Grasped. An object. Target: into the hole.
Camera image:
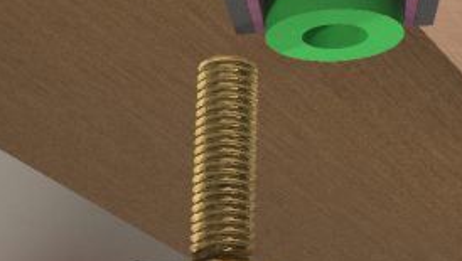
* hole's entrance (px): x=334, y=36
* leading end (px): x=228, y=67
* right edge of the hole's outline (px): x=368, y=35
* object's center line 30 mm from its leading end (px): x=222, y=244
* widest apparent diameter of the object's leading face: 59 px
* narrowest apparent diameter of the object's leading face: 25 px
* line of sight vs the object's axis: 64.8 degrees
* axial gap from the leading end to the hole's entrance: 2.0 mm
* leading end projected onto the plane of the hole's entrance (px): x=228, y=56
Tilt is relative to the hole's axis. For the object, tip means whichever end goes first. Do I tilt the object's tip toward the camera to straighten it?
Yes.
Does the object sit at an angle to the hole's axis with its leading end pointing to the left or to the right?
right
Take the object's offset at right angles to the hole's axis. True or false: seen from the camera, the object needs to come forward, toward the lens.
True
